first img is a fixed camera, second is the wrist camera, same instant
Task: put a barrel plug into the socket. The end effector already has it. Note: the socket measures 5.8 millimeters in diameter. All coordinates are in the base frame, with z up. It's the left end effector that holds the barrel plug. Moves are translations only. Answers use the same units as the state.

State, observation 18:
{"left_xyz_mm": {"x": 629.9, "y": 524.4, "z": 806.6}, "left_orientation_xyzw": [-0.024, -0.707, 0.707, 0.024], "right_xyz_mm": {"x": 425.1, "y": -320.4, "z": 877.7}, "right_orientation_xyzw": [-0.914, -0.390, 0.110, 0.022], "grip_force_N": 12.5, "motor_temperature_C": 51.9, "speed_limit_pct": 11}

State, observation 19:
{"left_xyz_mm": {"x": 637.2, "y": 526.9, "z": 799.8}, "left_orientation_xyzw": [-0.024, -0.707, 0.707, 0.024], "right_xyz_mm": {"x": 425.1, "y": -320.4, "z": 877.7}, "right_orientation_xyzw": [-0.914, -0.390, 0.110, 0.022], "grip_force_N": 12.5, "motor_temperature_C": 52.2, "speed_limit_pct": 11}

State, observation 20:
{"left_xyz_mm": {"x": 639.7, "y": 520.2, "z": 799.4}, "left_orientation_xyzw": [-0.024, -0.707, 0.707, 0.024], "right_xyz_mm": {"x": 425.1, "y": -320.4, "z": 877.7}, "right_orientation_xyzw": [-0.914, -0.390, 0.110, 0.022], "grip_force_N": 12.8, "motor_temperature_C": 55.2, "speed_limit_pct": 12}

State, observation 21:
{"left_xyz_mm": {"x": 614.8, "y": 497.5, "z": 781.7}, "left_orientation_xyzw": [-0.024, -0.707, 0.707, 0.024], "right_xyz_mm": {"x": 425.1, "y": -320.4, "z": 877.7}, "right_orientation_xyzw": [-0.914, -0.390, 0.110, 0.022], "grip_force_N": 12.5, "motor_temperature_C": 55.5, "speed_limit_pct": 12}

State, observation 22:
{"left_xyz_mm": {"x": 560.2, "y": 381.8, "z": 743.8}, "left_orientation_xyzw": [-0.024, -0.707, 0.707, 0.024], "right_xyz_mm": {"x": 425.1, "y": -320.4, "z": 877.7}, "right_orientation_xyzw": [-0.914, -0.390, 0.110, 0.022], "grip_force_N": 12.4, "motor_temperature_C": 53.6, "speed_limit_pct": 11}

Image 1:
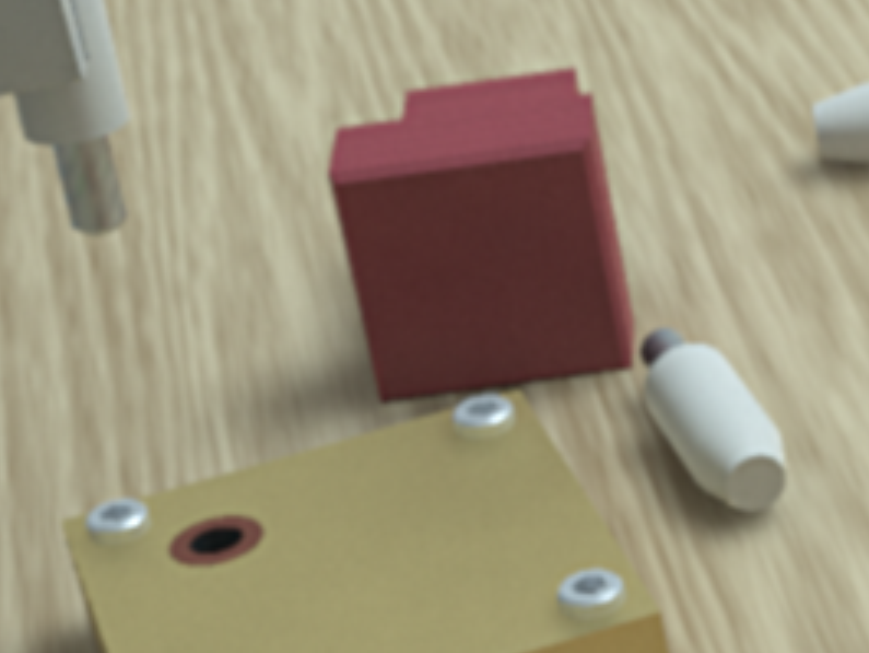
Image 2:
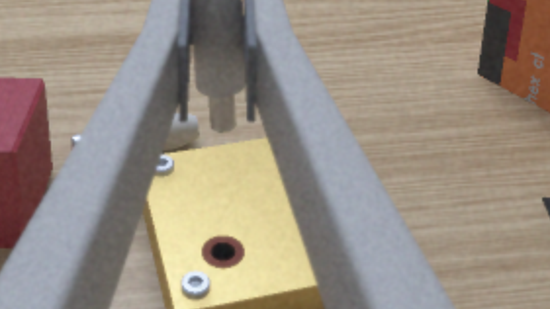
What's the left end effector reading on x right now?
560.2 mm
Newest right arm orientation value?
[-0.914, -0.390, 0.110, 0.022]
